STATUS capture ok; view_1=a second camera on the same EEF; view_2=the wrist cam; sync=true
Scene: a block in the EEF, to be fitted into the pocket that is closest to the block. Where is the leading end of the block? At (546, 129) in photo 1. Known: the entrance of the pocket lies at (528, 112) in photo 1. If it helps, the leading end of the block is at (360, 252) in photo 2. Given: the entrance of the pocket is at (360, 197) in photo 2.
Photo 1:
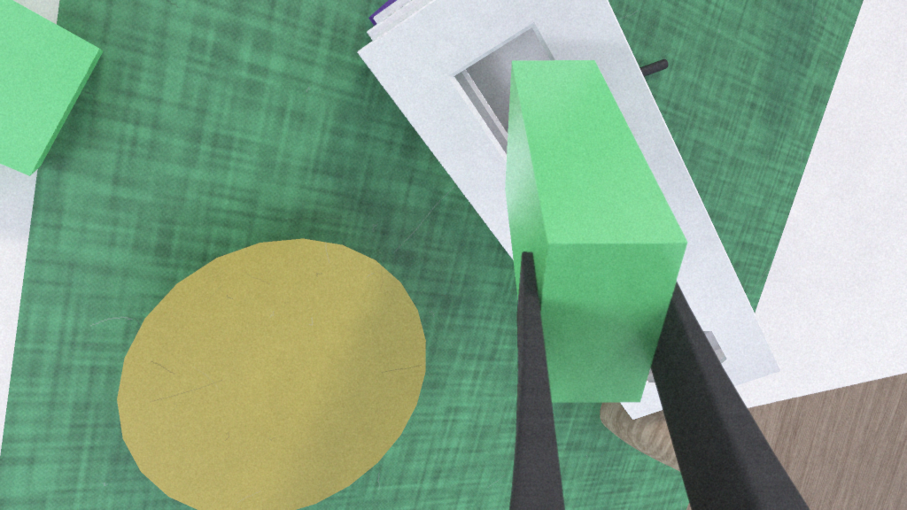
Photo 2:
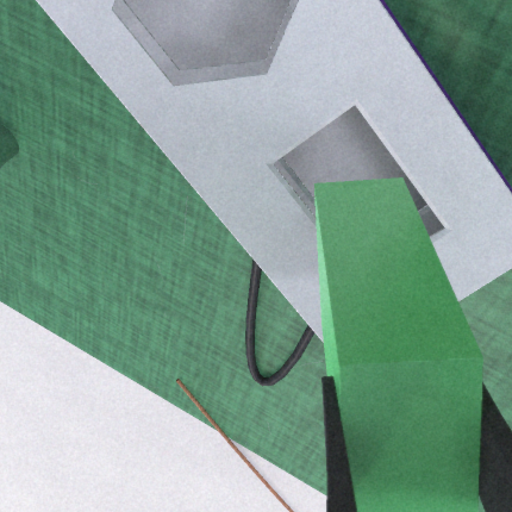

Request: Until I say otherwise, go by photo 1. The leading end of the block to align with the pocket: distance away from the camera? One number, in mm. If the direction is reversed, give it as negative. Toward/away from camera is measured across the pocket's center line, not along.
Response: 5
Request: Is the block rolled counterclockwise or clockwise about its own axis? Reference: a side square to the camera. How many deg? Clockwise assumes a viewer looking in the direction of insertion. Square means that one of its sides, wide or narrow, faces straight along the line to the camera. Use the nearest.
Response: 18° clockwise
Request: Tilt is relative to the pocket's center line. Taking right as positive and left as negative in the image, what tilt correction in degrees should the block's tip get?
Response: 2°
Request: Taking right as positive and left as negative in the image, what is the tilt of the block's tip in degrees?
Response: -2°
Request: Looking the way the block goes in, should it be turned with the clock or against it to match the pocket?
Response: Against it
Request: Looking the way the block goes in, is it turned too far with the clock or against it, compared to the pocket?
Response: With it
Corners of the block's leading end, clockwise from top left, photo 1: (511, 60), (594, 60), (576, 188), (505, 189)
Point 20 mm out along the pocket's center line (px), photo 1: (532, 140)
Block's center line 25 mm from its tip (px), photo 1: (557, 171)
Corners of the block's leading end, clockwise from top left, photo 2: (313, 183), (402, 177), (404, 318), (321, 322)
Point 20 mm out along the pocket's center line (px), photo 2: (370, 224)
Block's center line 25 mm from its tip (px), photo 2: (371, 298)
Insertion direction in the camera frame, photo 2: [0.00, -0.36, 0.93]
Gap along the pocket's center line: 24 mm
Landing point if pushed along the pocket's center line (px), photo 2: (349, 217)
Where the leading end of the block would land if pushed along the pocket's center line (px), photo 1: (539, 95)
